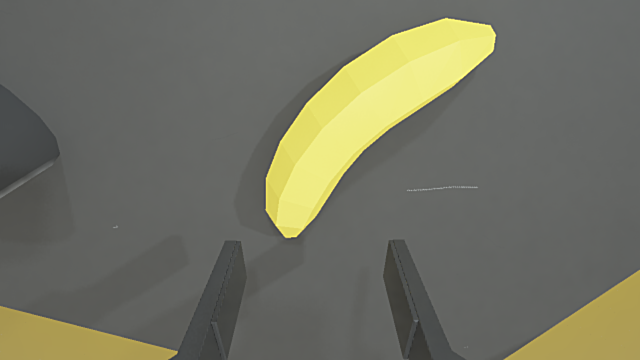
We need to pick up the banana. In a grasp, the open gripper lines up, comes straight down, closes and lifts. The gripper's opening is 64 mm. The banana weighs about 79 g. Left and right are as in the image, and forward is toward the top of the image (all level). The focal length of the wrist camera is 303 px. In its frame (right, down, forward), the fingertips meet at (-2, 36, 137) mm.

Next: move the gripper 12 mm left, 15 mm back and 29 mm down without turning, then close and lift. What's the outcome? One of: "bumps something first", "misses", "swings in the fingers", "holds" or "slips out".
slips out
